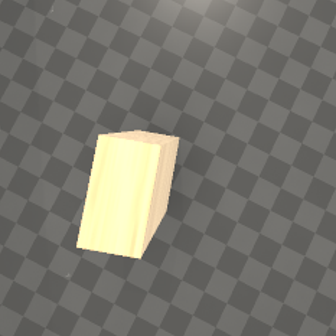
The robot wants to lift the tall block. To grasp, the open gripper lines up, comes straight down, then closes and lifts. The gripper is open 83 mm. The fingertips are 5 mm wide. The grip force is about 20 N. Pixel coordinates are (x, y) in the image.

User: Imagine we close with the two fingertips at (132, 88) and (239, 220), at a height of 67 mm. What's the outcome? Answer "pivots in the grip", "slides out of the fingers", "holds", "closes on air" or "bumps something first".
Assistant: slides out of the fingers
